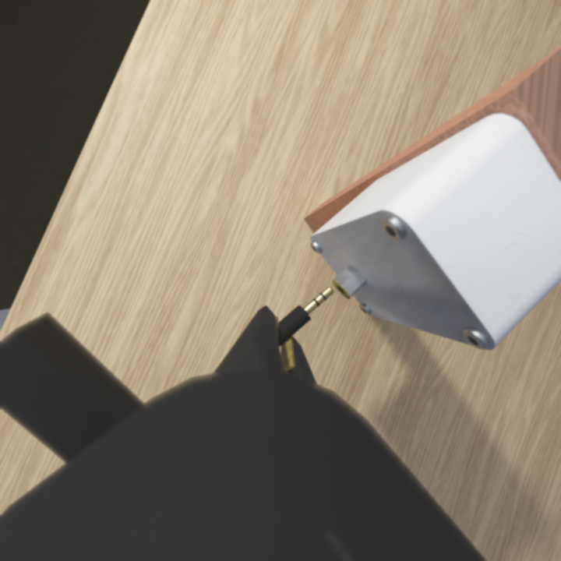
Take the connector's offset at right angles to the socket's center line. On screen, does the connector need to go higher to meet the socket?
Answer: No

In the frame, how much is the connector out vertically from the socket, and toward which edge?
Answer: 3 mm, toward the top edge

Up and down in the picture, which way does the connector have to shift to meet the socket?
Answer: Down
